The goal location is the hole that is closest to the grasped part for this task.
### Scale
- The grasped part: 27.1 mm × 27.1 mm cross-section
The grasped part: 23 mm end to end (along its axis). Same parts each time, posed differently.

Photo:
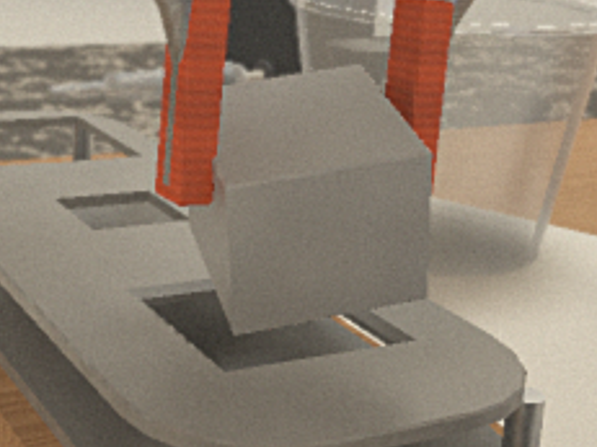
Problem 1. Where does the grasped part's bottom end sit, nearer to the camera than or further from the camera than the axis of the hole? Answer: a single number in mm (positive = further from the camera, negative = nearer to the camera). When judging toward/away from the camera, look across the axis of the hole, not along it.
-1.9

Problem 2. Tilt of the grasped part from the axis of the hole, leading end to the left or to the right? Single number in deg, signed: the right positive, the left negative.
5

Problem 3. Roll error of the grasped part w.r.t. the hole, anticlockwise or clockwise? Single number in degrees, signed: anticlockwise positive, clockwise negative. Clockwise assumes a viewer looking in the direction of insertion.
-14

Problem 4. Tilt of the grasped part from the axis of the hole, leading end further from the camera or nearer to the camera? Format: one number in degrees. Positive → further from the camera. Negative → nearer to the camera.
16
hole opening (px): [265, 313]
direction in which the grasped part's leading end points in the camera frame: [0.06, 0.88, 0.48]

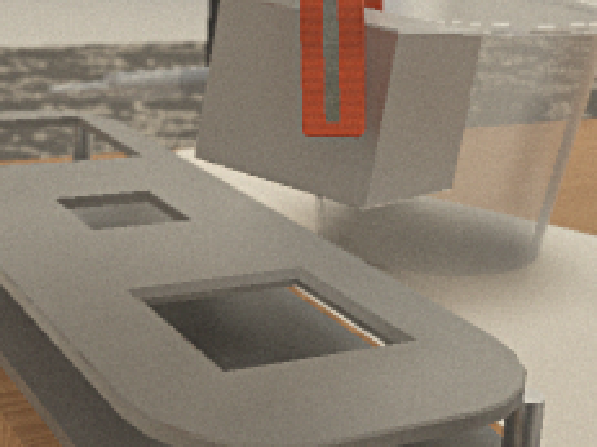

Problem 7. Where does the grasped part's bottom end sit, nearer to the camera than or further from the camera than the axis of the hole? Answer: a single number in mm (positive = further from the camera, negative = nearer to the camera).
-0.6

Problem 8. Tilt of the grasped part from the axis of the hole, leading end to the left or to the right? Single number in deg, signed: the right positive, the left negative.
-6

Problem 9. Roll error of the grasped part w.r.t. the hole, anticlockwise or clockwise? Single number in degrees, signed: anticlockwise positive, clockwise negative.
27

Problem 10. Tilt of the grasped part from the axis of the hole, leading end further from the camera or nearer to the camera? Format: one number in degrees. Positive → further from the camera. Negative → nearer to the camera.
-4
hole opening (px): [265, 313]
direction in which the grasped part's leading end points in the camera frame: [-0.16, 0.97, 0.17]

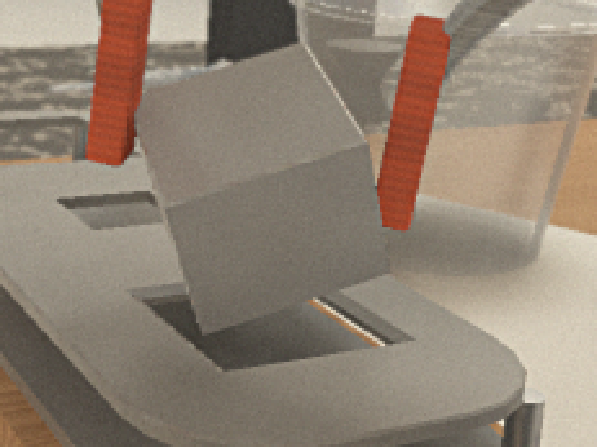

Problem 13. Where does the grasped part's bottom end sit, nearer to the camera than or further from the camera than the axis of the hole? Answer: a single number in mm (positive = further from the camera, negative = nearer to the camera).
0.0

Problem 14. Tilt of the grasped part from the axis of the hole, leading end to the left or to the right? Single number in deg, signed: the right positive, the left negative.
13

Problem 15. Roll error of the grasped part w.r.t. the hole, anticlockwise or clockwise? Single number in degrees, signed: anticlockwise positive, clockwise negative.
-15

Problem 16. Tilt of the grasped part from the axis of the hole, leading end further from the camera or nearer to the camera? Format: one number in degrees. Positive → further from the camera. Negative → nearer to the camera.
24
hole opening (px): [265, 313]
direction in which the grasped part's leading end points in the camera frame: [0.22, 0.80, 0.56]

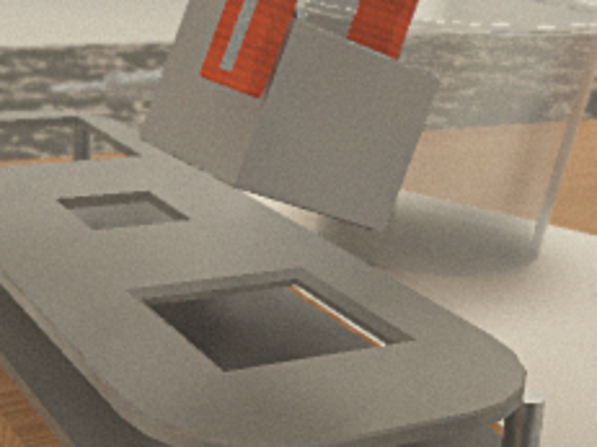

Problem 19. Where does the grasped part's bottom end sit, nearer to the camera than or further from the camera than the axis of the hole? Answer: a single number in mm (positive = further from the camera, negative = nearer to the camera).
0.9

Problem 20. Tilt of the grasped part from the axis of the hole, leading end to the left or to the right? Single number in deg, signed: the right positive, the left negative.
-17

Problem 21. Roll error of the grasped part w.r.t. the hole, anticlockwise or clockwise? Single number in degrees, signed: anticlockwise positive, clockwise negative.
3

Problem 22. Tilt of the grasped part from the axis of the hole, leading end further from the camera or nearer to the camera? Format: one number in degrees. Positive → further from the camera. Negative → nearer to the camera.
-12
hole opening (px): [265, 313]
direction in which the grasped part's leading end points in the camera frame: [-0.35, 0.94, 0.04]

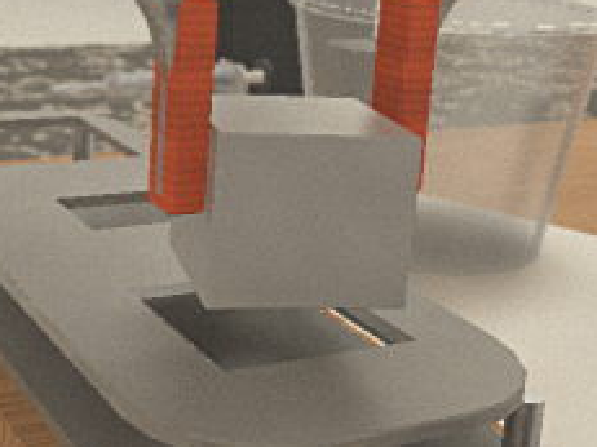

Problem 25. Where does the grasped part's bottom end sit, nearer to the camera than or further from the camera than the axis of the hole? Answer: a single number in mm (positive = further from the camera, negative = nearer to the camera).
-5.8

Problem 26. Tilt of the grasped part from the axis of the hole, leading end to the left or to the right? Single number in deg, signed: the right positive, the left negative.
-1

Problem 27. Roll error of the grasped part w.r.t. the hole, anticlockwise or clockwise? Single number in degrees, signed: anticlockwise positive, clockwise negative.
-16

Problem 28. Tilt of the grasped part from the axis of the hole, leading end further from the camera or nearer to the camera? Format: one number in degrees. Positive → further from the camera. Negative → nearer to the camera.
-2
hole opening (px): [265, 313]
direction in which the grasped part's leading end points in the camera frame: [-0.07, 0.98, 0.19]

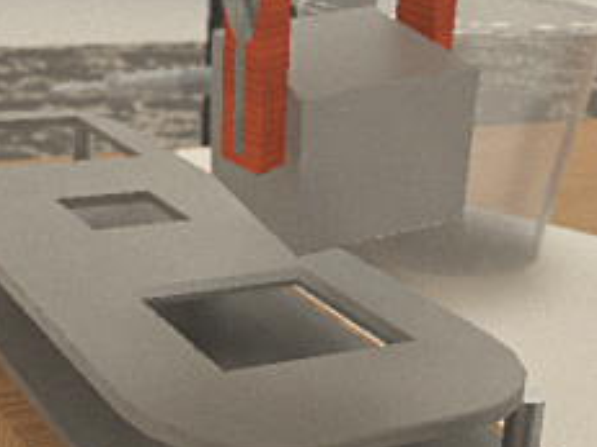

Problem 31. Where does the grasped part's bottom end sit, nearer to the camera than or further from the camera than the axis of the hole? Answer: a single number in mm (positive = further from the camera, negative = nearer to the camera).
5.1

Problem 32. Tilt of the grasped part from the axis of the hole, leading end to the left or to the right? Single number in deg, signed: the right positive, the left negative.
1

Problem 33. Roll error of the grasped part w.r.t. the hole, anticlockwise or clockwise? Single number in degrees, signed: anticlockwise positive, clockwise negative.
-2

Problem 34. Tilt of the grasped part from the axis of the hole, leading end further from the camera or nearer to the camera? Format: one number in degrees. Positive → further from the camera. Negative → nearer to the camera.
12
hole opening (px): [265, 313]
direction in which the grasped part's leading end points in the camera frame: [-0.01, 0.91, 0.42]
